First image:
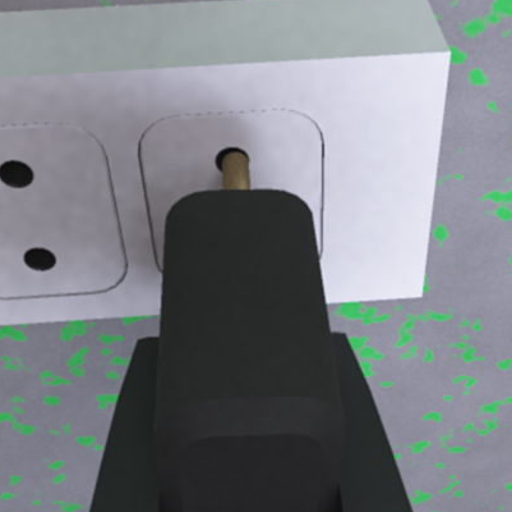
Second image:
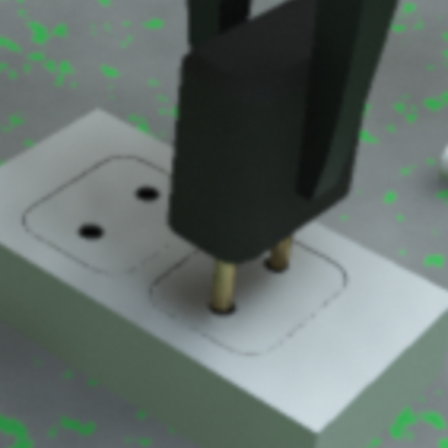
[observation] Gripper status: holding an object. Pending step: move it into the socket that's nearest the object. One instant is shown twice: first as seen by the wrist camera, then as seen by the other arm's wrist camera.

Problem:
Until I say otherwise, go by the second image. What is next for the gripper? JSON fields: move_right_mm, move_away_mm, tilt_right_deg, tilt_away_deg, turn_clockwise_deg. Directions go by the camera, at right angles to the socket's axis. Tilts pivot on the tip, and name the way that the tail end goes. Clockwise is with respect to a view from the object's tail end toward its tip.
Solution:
{"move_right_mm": -0.1, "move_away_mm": -0.1, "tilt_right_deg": 0, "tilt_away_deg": 0, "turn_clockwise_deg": -3}
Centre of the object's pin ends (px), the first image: (235, 205)
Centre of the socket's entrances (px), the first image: (235, 205)
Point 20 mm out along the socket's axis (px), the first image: (239, 286)
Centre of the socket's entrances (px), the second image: (249, 285)
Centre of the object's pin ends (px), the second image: (250, 284)
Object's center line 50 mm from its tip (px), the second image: (277, 82)
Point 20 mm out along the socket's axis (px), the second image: (260, 209)
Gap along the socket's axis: 0.0 cm
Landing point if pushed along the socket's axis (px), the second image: (250, 285)
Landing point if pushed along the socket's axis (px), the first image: (235, 205)
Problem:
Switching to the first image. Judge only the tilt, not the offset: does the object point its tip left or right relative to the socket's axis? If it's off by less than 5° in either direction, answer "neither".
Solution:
neither
